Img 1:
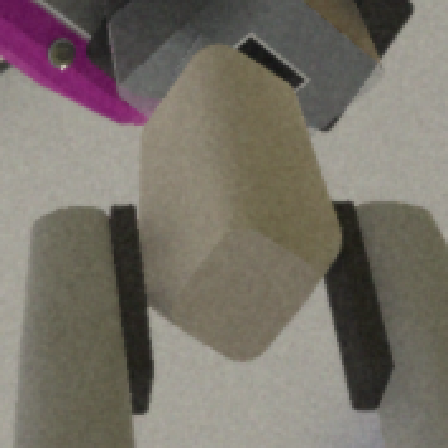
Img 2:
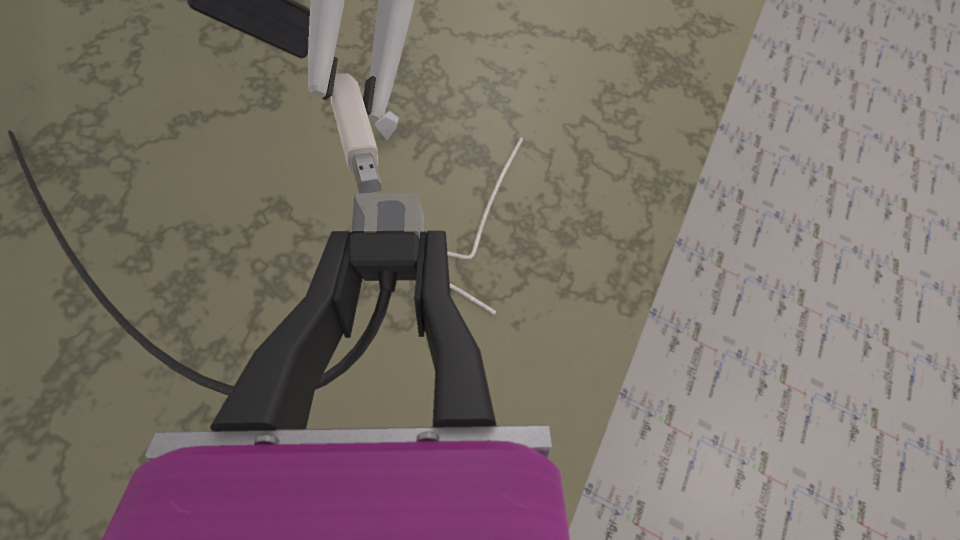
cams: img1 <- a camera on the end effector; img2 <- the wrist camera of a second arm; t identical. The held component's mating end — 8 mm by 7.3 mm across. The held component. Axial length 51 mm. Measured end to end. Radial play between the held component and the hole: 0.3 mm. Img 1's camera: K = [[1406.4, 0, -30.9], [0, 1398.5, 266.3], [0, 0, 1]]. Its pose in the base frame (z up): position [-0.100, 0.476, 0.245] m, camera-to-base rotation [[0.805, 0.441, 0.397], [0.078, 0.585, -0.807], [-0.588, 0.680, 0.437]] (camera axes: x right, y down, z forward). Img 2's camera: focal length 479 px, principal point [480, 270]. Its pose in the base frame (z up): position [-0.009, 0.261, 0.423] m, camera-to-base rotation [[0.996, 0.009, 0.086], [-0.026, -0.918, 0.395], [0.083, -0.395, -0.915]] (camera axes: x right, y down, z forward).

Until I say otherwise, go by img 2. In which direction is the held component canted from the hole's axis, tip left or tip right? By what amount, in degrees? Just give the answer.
15° right
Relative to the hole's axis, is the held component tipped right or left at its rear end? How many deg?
15° left
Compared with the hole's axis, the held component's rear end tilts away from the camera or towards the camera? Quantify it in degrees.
12° away
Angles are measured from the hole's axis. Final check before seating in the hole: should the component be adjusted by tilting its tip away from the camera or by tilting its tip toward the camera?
It should be adjusted by tilting its tip 12° away from the camera.
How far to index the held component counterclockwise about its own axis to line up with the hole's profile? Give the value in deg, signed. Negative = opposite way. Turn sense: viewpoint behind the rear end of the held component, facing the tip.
-10
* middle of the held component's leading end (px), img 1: [212, 84]
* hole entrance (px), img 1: [250, 82]
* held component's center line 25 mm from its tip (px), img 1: [224, 166]
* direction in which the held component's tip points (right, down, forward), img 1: [0.12, -0.39, 0.91]
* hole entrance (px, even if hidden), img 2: [390, 206]
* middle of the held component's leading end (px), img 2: [370, 186]
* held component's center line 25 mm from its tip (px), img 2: [355, 133]
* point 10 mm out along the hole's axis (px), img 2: [391, 179]
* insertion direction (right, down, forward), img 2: [0.02, 0.96, -0.29]
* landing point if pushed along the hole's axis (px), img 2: [369, 206]
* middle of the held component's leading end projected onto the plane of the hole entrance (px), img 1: [202, 45]
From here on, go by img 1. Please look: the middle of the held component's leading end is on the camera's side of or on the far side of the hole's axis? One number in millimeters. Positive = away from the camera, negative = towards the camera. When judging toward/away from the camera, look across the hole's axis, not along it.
-6.2
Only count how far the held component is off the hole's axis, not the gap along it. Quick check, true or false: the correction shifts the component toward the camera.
False
